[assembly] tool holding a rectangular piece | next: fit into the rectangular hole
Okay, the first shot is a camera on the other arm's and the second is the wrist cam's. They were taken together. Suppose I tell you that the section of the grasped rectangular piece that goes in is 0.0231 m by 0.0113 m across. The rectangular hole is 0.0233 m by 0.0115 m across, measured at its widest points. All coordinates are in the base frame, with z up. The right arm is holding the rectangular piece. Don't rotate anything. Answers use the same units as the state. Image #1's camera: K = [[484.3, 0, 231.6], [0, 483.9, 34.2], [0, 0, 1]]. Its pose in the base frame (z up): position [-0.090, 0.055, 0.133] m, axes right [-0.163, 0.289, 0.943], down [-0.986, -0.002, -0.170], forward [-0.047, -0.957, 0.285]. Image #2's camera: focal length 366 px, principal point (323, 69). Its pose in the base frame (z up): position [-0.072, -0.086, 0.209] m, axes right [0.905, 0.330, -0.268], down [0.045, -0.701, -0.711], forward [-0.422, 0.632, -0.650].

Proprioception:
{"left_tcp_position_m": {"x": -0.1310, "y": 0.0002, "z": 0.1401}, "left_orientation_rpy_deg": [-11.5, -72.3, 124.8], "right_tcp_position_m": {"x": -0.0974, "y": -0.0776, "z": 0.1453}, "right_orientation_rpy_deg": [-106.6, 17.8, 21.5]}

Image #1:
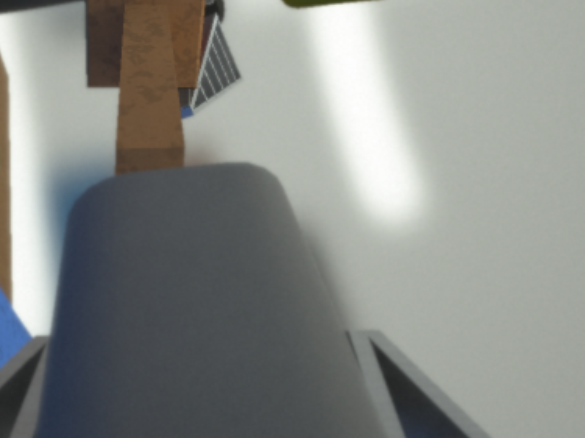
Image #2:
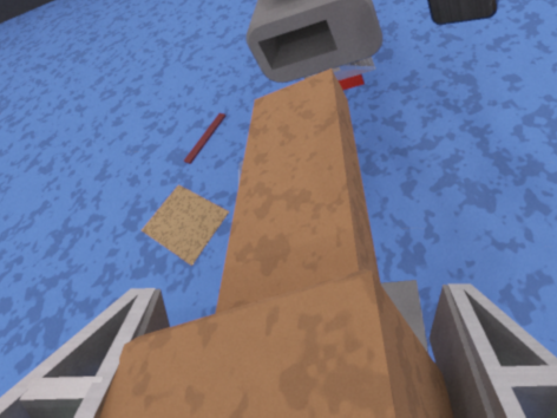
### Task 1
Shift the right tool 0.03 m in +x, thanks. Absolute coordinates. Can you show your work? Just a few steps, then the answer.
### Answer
Now at {"x": -0.0974, "y": -0.0776, "z": 0.1453}
Move by {"x": 0.0300, "y": 0.0000, "z": 0.0000}
x: -0.0974 + 0.0300 = -0.0674
y: -0.0776 + 0.0000 = -0.0776
z: 0.1453 + 0.0000 = 0.1453
Final answer: {"x": -0.0674, "y": -0.0776, "z": 0.1453}
